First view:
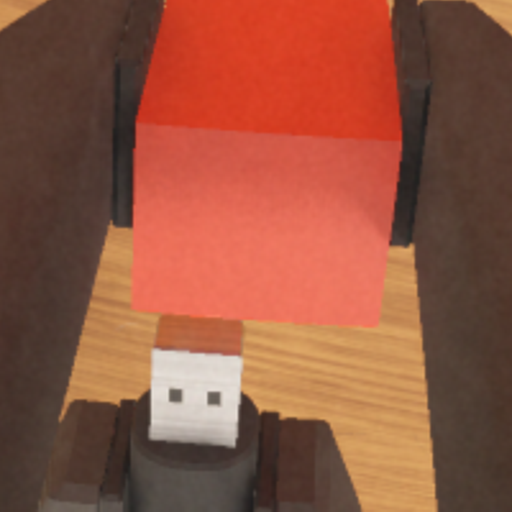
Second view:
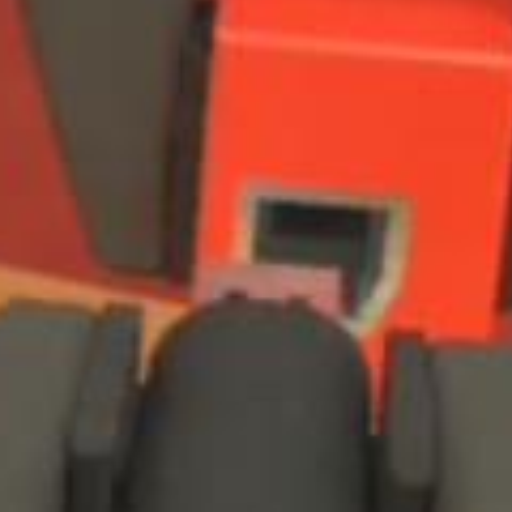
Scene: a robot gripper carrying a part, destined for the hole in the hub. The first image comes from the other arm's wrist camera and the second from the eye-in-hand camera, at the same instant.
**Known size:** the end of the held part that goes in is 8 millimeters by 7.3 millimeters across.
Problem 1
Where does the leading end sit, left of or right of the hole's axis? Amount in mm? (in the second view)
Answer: 2.9 mm left
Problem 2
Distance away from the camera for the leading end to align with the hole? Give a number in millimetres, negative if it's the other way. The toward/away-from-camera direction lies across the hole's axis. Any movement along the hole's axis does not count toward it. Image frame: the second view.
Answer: +0.7
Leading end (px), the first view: [200, 326]
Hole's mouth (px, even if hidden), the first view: [240, 221]
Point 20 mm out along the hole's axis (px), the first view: [229, 389]
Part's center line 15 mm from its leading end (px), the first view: [194, 441]
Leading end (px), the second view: [265, 319]
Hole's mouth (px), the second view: [317, 260]
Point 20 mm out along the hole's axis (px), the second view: [312, 392]
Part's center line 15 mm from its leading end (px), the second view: [254, 430]
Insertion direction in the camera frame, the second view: [0.06, -0.21, 0.98]
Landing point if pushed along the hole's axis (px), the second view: [272, 246]
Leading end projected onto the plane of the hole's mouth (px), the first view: [206, 222]
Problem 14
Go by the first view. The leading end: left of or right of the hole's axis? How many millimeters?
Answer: 3.0 mm left
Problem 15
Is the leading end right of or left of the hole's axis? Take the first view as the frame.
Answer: Left
